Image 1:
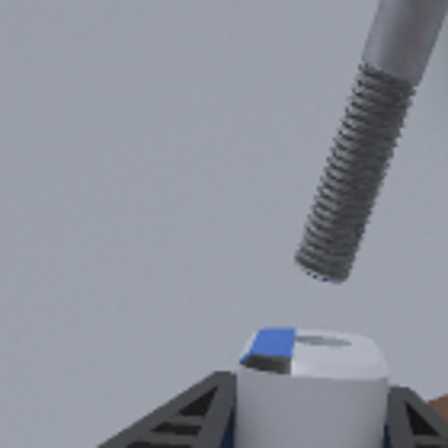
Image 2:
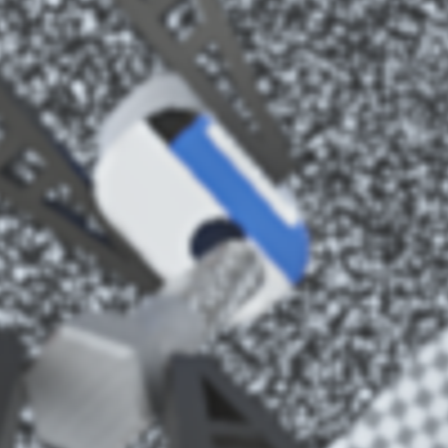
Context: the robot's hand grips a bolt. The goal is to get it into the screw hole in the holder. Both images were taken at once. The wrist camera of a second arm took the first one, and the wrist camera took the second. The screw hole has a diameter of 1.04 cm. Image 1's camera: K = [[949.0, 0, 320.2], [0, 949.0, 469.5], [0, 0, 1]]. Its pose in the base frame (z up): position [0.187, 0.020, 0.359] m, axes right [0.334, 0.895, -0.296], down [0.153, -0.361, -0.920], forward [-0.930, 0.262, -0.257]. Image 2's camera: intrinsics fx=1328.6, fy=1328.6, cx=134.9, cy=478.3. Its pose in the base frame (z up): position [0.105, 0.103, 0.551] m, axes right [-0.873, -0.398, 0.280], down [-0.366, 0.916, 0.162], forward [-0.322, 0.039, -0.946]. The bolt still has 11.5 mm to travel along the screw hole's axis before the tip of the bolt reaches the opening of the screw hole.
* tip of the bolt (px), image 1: [320, 270]
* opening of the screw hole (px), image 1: [321, 341]
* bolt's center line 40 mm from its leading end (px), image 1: [407, 21]
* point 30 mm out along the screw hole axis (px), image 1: [337, 154]
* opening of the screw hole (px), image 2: [218, 246]
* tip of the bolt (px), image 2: [237, 270]
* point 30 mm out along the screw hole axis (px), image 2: [230, 298]
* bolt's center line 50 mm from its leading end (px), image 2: [125, 362]
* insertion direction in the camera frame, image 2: [0.00, -0.41, 0.91]
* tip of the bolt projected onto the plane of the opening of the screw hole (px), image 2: [233, 251]
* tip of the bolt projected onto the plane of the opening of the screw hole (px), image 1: [315, 338]

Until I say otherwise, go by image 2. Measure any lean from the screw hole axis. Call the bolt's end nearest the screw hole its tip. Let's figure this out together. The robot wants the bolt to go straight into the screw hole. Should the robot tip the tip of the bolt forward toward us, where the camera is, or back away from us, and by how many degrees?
Forward toward us, 6 degrees.

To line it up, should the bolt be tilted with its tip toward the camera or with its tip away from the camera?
Tilt it 6° with its tip toward the camera.

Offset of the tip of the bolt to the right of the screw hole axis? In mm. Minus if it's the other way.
+2.1

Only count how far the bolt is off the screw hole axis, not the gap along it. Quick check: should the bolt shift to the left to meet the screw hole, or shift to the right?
It should shift to the left.

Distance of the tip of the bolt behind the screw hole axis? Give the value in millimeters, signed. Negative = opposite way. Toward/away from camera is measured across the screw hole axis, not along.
+1.5

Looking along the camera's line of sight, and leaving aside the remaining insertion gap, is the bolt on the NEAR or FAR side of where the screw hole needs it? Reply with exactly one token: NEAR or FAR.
FAR

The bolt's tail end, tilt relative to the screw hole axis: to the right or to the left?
left

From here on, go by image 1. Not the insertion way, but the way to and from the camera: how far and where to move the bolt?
2.4 mm closer to the camera

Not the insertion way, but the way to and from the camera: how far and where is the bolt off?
2.4 mm too far from the camera

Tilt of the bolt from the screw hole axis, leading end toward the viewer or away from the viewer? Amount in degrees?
away, 15 degrees

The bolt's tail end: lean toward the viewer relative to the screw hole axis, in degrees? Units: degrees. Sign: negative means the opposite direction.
+15
